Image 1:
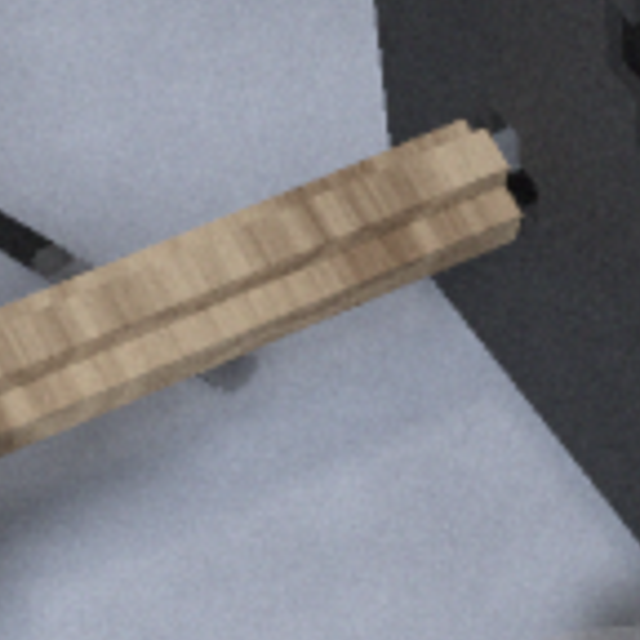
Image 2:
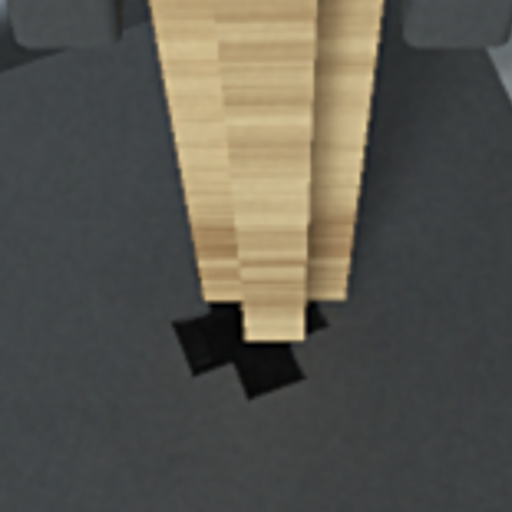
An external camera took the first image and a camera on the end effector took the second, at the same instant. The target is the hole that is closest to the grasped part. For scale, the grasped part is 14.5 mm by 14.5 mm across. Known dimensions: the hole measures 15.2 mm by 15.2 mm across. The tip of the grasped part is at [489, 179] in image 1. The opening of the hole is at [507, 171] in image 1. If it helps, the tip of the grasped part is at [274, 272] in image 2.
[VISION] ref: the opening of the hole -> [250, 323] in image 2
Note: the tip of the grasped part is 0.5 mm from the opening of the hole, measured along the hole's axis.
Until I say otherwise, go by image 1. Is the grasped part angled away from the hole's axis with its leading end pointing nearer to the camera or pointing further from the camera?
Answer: further

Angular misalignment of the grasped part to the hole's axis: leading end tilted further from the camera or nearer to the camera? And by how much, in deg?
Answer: 1.7° further

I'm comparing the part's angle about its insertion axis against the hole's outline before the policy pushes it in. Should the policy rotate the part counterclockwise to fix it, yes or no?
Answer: Yes.

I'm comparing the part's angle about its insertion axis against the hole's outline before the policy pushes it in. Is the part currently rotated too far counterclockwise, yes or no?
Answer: No.

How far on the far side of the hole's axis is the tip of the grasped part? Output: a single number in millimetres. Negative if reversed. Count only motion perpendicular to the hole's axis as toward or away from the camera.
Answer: 6.0

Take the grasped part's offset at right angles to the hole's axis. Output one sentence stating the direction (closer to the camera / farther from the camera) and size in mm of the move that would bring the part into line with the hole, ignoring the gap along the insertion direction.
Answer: Move it 6.0 mm closer to the camera.

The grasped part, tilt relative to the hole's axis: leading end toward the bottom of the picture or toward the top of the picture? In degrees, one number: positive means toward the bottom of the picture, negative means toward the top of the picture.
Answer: -1.7

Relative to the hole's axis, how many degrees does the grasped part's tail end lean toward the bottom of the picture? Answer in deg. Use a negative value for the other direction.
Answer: 1.7
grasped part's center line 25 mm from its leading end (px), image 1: [305, 255]
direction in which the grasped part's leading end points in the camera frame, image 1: [0.86, -0.41, 0.30]
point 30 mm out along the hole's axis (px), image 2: [255, 218]
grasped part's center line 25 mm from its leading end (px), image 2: [272, 182]
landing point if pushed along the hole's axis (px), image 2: [274, 274]
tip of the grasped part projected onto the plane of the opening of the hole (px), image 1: [492, 178]

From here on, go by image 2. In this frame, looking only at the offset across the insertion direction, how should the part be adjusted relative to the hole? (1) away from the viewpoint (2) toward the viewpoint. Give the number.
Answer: 2

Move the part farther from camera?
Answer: No
